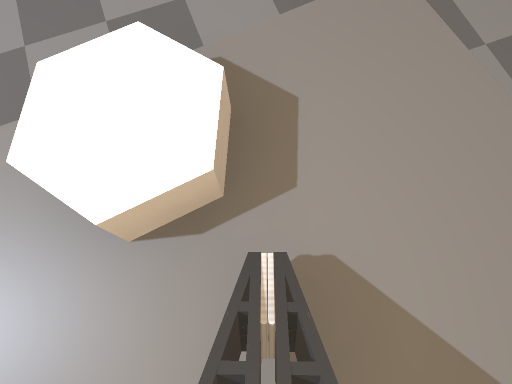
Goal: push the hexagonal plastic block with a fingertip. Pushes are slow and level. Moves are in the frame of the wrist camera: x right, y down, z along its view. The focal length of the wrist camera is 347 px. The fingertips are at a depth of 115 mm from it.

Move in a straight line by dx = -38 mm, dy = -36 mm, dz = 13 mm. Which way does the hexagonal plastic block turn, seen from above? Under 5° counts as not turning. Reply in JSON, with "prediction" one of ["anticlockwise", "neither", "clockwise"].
{"prediction": "neither"}

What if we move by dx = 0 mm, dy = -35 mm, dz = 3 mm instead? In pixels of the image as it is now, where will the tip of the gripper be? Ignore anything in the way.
(267, 167)

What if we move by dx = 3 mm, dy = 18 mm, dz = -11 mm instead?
(276, 340)

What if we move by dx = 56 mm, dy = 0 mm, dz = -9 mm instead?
(451, 278)
